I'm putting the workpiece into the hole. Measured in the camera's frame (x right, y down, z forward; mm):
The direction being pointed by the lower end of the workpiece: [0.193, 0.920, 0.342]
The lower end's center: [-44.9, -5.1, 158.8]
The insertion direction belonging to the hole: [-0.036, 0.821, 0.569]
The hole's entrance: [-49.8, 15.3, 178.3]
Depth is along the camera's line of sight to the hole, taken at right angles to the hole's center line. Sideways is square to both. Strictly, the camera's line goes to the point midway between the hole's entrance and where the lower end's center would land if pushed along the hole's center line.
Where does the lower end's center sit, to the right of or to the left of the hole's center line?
right
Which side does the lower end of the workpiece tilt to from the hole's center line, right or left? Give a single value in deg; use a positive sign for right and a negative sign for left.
8
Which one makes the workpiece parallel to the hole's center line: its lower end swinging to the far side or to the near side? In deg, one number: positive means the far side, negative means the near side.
18
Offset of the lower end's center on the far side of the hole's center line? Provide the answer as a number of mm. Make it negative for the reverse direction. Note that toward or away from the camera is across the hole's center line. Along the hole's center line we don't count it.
-5
